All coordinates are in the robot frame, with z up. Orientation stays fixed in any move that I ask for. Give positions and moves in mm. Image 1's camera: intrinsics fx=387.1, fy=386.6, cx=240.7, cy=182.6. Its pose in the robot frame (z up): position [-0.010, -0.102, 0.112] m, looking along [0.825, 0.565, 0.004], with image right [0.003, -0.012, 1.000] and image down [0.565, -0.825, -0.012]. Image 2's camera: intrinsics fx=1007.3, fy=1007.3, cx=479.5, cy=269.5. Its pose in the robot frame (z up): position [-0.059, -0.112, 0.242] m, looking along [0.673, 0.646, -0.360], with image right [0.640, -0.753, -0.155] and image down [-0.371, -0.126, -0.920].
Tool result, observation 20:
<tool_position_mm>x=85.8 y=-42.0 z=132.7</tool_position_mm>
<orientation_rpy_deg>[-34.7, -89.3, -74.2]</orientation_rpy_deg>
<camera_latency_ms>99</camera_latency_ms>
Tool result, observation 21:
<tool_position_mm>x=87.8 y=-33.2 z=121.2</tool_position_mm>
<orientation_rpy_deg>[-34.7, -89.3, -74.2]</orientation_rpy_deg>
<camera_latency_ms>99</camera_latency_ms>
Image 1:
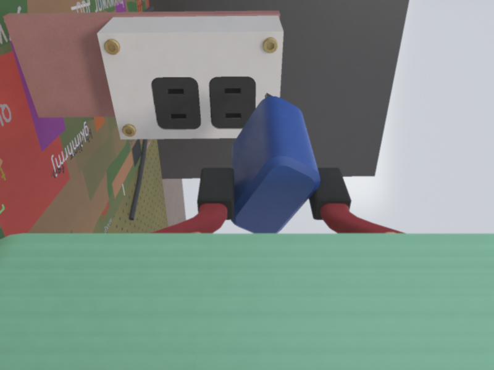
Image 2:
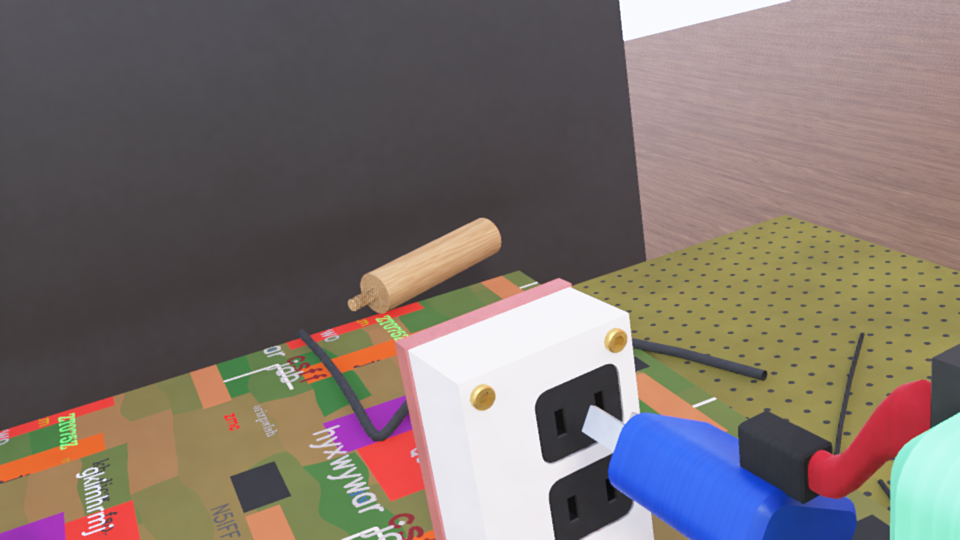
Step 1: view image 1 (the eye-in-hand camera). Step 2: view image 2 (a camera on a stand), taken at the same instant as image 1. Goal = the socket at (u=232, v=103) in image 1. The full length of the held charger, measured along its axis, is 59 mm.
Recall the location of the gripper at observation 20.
x=85.8 y=-42.0 z=132.7
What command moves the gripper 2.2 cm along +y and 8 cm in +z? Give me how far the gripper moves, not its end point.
x=0.0 y=22.0 z=80.0
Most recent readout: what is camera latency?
99 ms
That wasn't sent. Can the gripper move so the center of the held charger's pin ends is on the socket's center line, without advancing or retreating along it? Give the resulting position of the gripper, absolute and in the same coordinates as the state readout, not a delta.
x=96.7 y=-36.3 z=108.2
